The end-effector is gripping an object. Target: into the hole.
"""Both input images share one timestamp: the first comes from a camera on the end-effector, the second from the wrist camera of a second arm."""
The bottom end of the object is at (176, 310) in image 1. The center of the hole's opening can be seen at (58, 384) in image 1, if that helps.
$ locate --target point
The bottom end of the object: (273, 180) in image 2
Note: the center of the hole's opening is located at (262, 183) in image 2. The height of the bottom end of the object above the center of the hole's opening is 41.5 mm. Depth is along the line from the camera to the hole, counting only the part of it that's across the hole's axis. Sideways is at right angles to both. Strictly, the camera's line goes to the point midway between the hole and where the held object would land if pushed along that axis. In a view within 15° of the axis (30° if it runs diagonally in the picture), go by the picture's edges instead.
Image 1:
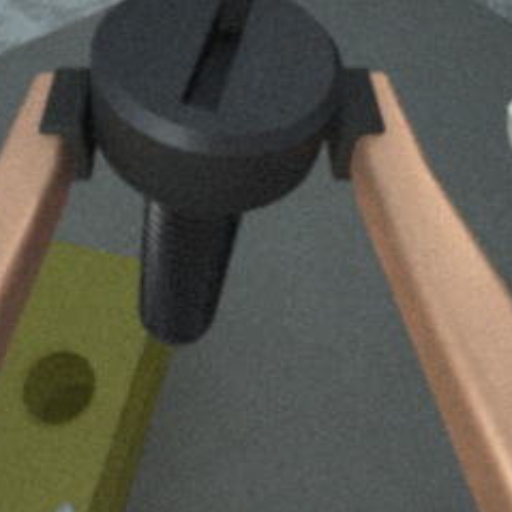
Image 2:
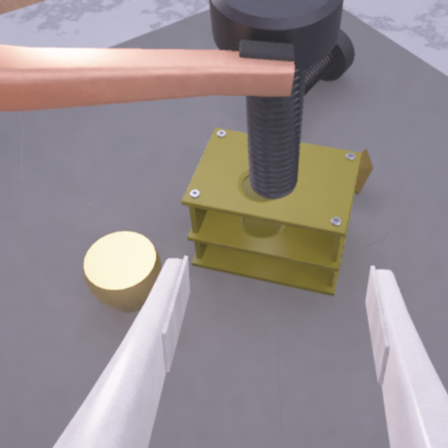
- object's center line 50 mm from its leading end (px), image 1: (194, 201)
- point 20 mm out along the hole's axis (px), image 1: (45, 359)
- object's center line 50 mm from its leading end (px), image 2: (274, 90)
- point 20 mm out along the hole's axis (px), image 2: (262, 155)
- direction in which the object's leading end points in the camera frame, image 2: [0.01, 0.54, 0.84]
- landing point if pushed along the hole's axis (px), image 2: (272, 242)
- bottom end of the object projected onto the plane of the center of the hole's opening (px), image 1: (182, 369)

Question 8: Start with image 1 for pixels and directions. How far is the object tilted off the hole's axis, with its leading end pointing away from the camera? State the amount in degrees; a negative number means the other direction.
+3

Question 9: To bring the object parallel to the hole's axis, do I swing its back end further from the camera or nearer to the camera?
further

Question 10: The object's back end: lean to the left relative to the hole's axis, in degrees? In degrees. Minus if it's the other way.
-6

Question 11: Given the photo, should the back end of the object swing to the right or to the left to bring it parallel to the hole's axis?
left
